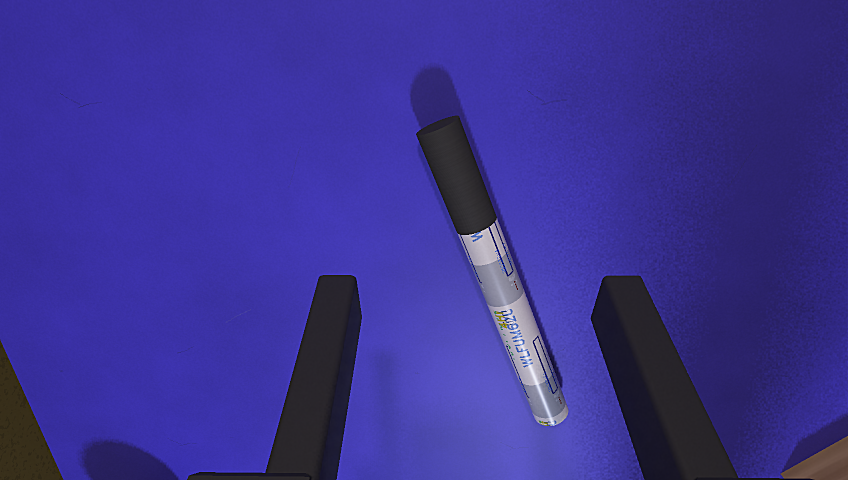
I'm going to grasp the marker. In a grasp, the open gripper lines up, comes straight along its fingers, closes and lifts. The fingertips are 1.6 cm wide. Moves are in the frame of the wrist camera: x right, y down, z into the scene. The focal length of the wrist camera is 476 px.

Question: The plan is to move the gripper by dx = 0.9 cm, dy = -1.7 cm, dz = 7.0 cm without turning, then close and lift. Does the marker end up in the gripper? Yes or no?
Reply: Yes

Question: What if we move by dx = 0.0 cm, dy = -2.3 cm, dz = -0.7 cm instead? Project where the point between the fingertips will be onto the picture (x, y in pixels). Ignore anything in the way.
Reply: [480, 196]

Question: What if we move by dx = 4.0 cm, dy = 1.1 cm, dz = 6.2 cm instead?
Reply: [564, 305]

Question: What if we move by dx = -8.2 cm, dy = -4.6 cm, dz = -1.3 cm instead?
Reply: [105, 91]

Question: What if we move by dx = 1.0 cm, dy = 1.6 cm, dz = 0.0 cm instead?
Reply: [518, 361]
